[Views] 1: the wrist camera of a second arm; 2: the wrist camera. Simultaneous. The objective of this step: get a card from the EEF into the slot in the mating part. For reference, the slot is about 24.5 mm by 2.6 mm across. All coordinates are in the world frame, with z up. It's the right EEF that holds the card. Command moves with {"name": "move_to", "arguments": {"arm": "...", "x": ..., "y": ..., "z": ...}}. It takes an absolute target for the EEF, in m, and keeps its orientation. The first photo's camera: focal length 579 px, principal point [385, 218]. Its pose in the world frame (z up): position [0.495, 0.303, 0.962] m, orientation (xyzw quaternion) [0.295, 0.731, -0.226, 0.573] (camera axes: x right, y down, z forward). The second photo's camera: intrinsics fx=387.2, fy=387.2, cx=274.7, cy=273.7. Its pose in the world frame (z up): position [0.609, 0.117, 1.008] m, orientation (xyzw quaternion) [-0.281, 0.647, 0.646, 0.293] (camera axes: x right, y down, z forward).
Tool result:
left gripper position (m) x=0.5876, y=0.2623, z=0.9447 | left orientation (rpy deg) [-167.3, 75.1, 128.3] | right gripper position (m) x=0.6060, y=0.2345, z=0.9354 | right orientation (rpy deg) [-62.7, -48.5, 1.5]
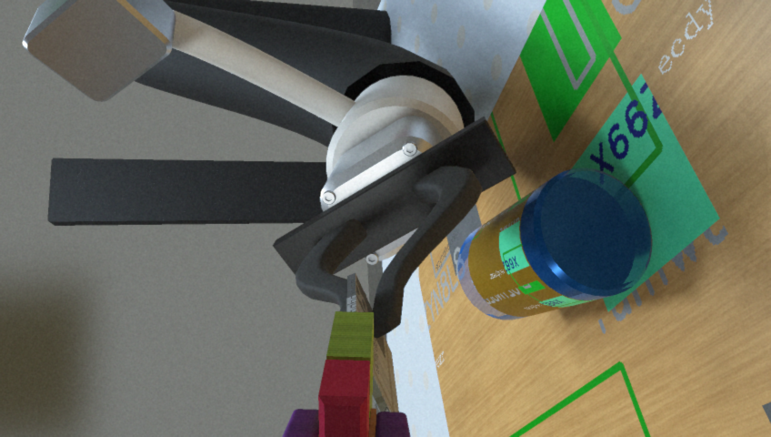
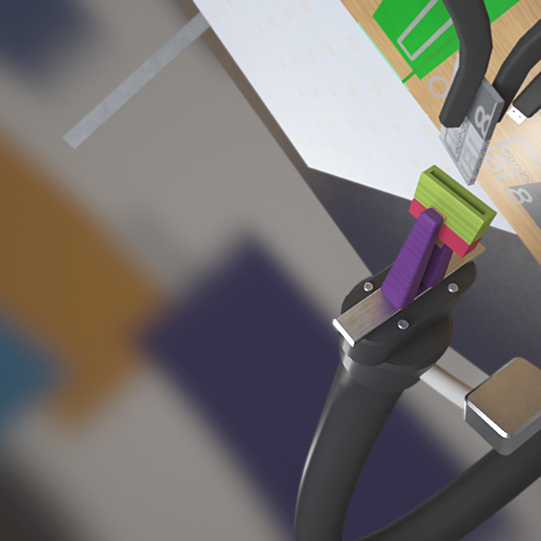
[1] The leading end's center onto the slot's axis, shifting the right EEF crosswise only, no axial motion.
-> {"name": "move_to", "arguments": {"arm": "right", "x": 0.6001, "y": 0.2306, "z": 0.9392}}
